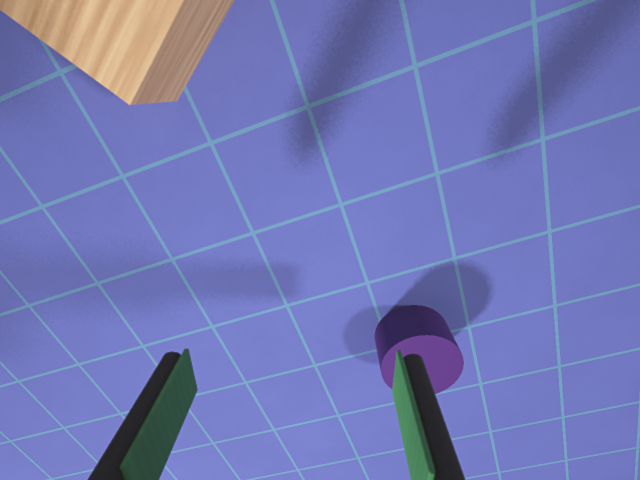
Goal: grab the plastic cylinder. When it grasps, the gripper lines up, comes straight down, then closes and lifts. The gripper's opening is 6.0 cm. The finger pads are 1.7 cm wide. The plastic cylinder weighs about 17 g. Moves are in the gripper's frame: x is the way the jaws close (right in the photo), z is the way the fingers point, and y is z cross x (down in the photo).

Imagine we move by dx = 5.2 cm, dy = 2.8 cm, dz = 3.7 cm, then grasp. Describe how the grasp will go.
It's held firmly, and lifts cleanly.

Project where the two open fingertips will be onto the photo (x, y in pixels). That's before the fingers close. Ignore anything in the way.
[354, 353] and [494, 355]

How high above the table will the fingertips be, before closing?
1.4 cm

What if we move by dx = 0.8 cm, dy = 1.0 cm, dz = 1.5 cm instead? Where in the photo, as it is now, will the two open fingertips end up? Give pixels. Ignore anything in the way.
[237, 357] and [407, 359]

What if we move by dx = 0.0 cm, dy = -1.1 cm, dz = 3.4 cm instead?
[221, 277] and [380, 278]
